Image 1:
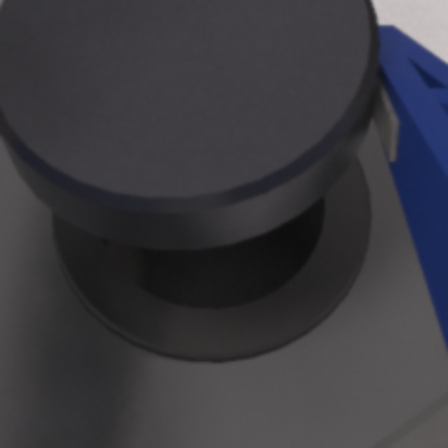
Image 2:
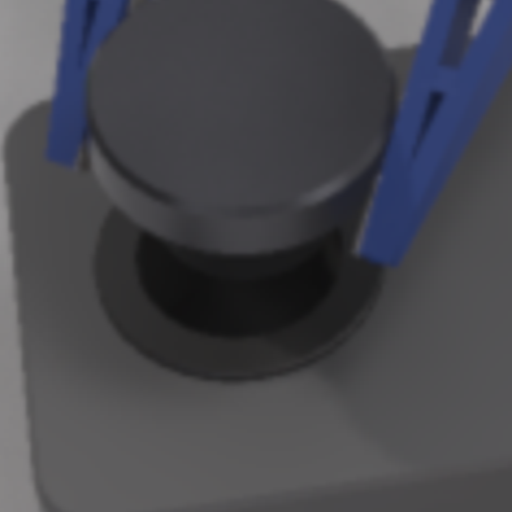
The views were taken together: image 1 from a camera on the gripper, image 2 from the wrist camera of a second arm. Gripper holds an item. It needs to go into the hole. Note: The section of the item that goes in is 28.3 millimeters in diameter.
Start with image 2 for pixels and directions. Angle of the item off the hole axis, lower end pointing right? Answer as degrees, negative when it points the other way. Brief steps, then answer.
Lower end at [244, 204]
20 mm back along its center line: [240, 108]
If it were straight, that would be at [234, 105]
The difference has a component of 6.3 px right
At about 7.87 px/mm, that's 6.3 / 7.87 = 0.8 mm
Its top leans asin(0.8 / 20) = 2° that way, so its lower end points left
Answer: -2
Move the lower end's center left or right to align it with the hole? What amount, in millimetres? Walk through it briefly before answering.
Lower end at [244, 204], hole at [239, 252]
Gap along the axis ≈ 10.7 mm
Pushed straight in, it lands at [249, 253]
Its miss has a component of 9.6 px right
Scale that way ≈ 7.32 px/mm
Offset = 9.6 / 7.32 = 1.3 mm
Answer: Left, 1.3 mm
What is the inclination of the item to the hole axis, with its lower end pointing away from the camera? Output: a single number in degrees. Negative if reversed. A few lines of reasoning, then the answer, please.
If it were straight, the item would be seen about 38° from end-on
It's seen about 37° from end-on
Its top leans 38 - 37 = 1° closer to the camera, so its lower end points farther from the camera
Answer: 1
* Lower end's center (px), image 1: [197, 158]
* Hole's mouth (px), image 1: [210, 200]
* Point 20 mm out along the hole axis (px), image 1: [206, 111]
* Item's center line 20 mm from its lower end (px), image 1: [181, 56]
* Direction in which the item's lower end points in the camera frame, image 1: [0.09, 0.62, 0.78]
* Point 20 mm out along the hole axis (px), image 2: [229, 158]
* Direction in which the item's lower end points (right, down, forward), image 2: [0.02, 0.64, 0.77]
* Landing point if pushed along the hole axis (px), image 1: [199, 203]
